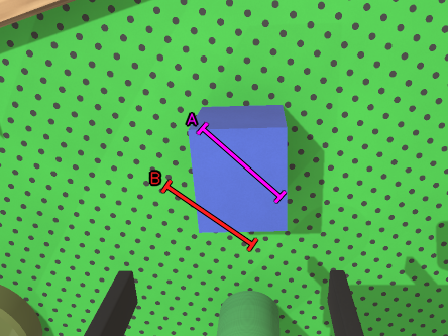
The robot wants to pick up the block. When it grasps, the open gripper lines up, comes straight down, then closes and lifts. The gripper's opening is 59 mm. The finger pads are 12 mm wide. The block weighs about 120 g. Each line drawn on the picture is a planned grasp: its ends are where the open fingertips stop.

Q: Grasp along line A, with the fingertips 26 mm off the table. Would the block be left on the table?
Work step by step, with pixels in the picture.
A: Open fingertips: [202, 128] and [280, 196]
Way in: a finger hits the block at [280, 224].
Answer: Yes.
